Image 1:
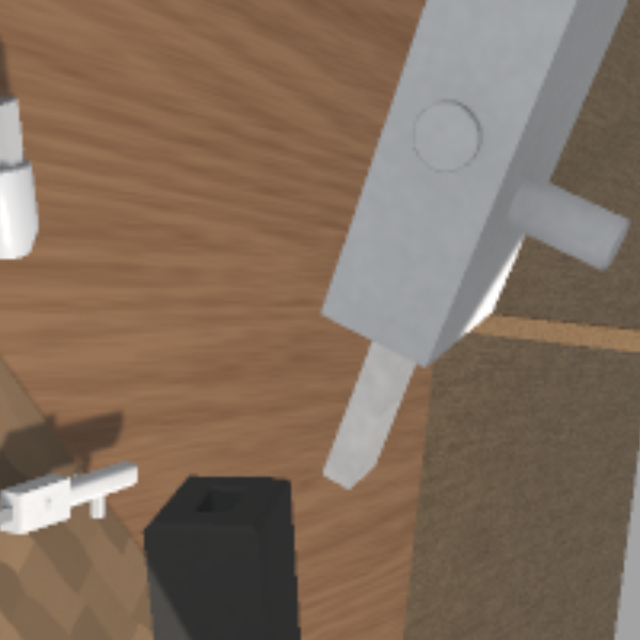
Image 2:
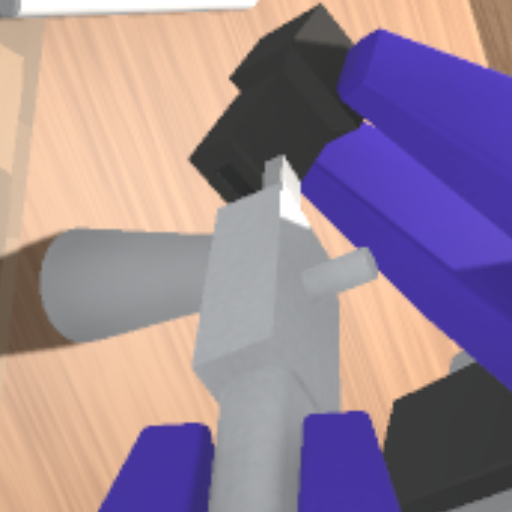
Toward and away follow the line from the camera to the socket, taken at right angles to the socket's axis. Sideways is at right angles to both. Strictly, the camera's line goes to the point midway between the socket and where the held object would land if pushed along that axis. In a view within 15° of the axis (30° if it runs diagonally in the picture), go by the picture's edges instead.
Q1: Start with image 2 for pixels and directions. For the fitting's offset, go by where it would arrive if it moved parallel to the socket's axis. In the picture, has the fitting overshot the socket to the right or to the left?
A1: It has overshot to the right.

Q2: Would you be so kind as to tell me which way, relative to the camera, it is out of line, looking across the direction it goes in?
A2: Toward the camera

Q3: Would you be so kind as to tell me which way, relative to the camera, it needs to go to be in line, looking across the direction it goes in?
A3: Away from the camera

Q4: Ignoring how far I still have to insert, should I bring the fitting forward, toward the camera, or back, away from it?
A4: I should bring it back.

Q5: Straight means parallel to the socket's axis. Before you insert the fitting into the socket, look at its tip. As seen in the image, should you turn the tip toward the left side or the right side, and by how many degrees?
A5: The right side, 16 degrees

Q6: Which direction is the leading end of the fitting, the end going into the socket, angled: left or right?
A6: left

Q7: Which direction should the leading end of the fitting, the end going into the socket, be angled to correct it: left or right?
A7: right

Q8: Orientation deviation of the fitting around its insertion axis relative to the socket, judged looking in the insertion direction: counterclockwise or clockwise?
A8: clockwise

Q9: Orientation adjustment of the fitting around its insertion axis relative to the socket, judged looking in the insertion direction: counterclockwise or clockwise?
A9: counterclockwise

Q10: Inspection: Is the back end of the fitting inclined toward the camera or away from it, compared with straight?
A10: The back end is inclined 19° toward the camera.

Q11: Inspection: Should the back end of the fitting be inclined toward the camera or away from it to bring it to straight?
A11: The back end should be inclined 19° away from the camera.
